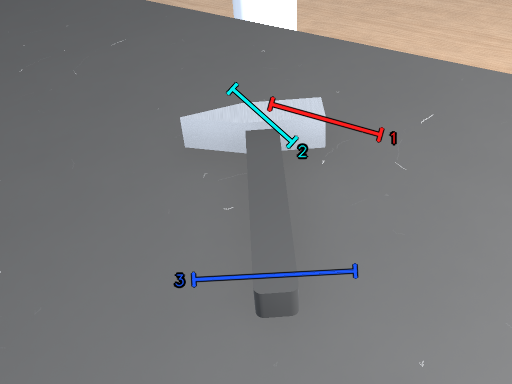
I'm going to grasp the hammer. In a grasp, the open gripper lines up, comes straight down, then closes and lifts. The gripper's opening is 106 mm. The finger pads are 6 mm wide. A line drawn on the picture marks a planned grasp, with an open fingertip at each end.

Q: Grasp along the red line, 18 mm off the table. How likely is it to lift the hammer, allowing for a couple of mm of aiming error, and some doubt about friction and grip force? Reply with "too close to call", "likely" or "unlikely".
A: unlikely
